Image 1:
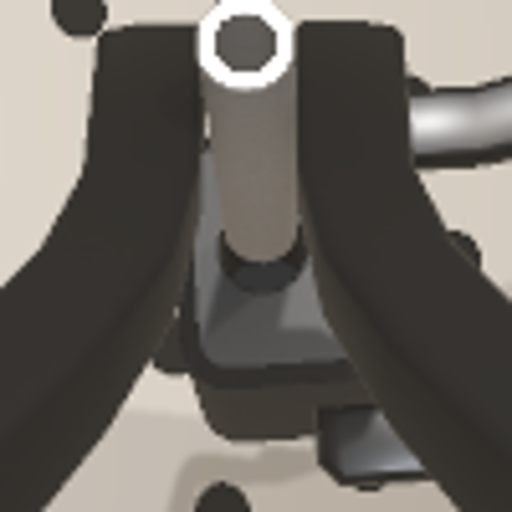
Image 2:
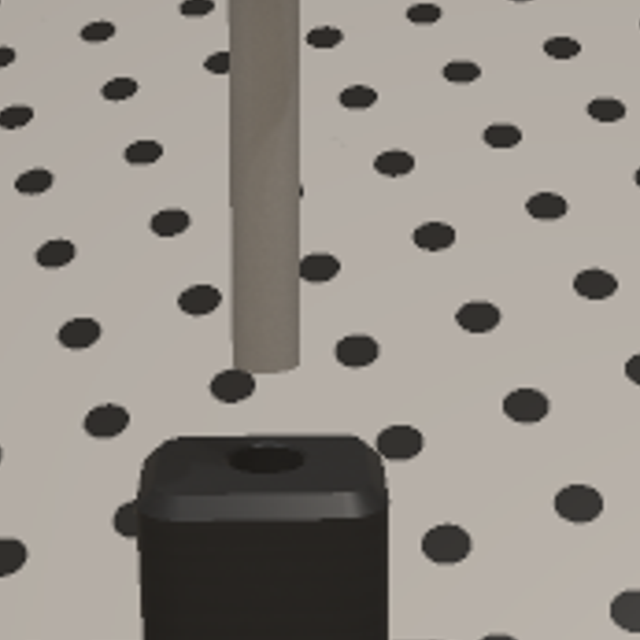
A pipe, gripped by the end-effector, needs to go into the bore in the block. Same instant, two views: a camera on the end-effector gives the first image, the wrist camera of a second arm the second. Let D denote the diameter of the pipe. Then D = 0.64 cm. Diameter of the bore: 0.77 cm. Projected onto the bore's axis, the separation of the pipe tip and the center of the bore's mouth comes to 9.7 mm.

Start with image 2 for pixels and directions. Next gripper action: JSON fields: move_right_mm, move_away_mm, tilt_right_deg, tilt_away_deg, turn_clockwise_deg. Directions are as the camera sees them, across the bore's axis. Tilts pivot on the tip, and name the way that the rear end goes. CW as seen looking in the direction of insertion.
{"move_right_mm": -0.2, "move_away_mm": 0.0, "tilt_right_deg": -1, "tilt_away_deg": 0, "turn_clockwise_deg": 0}
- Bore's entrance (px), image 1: (262, 249)
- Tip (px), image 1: (260, 226)
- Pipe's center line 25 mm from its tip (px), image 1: (255, 157)
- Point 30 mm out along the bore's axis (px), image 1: (255, 175)
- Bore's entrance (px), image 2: (266, 457)
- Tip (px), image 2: (266, 362)
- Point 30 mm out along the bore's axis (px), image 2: (260, 152)
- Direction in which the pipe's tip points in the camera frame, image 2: [0.00, 0.95, 0.32]
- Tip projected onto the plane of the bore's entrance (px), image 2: (268, 457)
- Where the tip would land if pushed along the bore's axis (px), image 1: (262, 248)
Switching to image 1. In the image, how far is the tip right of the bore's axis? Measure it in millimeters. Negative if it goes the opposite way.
0.0
